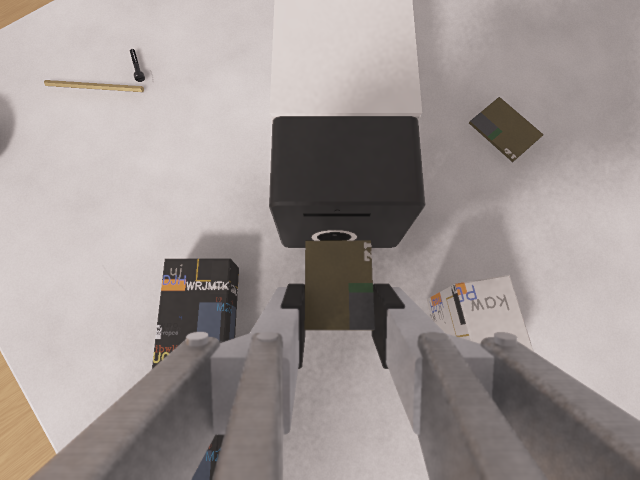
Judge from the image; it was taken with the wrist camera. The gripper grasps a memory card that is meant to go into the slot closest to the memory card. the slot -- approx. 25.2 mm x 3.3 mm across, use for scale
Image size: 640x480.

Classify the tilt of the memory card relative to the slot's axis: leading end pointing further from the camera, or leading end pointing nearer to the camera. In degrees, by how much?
nearer, 0.4°

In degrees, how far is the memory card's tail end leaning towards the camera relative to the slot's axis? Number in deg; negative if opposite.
-0.4
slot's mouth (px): [336, 214]
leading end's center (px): [338, 241]
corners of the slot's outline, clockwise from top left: [303, 213], [370, 213], [369, 216], [303, 216]
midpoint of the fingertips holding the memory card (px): [338, 310]
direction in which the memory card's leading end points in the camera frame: [0.00, -0.96, 0.28]
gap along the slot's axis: 10.3 mm
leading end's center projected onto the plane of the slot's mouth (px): [337, 214]
